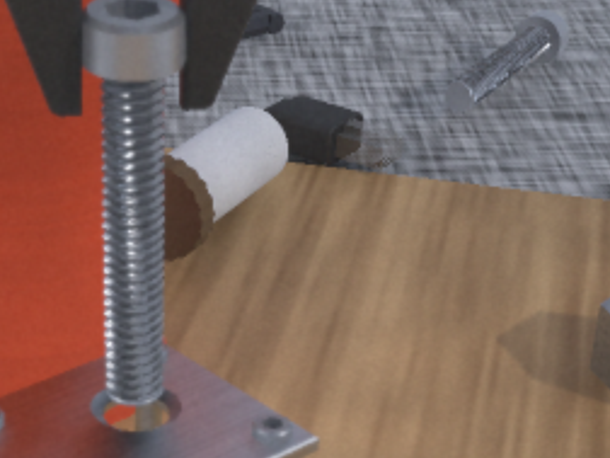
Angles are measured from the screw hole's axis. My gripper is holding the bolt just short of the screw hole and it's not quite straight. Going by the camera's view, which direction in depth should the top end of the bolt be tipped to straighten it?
Away from the camera

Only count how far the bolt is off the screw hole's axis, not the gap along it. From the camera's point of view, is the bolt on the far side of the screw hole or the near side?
The far side
